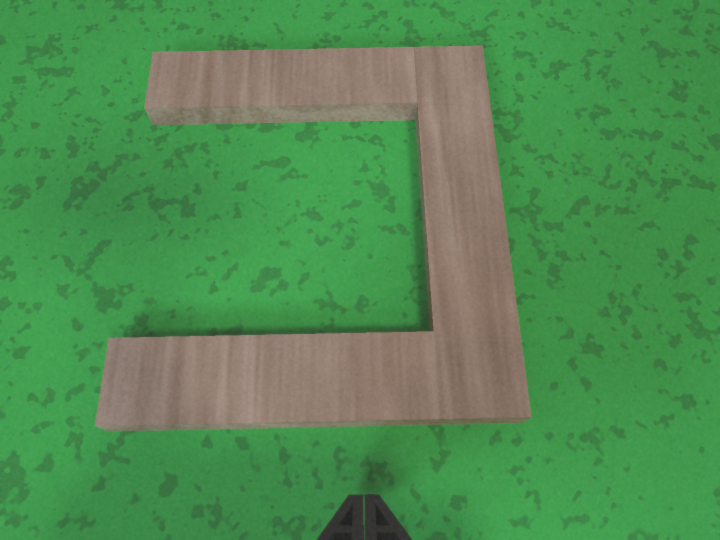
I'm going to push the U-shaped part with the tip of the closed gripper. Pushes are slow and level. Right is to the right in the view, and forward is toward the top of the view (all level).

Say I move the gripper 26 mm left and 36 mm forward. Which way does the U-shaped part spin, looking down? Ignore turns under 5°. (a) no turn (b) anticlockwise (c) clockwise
c

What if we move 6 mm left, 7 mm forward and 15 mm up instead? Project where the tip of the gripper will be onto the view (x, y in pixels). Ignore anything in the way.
(341, 473)
